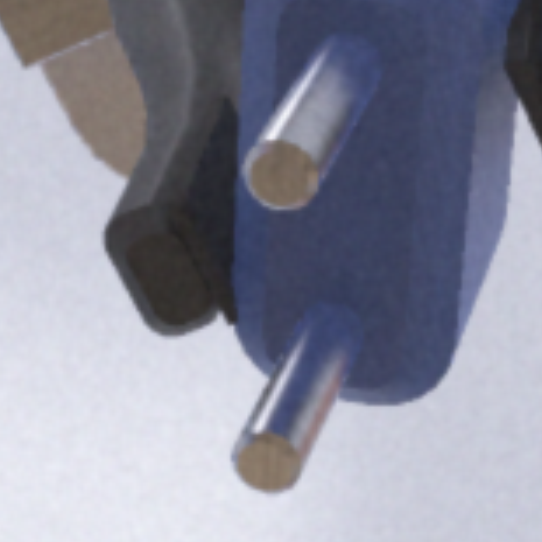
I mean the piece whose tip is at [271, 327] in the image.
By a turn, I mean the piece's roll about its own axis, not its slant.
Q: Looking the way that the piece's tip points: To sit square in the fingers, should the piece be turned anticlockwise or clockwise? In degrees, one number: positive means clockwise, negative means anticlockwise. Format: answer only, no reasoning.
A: 29
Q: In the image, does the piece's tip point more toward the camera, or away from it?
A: toward
